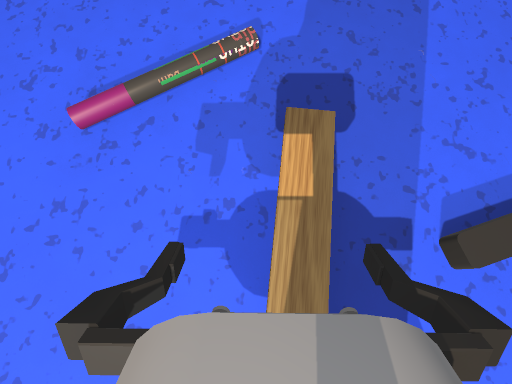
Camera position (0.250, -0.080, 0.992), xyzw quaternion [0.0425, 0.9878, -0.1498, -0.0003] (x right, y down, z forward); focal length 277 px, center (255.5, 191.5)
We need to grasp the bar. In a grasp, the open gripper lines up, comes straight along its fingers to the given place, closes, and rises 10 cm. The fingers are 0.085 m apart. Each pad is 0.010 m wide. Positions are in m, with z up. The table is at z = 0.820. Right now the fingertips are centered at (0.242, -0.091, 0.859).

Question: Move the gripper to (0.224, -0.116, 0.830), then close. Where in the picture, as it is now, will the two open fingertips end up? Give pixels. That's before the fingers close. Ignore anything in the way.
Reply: (227, 211) and (369, 212)

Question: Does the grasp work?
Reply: Yes.

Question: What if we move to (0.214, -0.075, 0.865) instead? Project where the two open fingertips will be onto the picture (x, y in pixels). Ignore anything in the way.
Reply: (244, 281) and (440, 283)

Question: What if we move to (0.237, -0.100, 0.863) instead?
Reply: (192, 229) and (374, 231)

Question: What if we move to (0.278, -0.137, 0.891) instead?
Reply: (76, 137) and (283, 137)
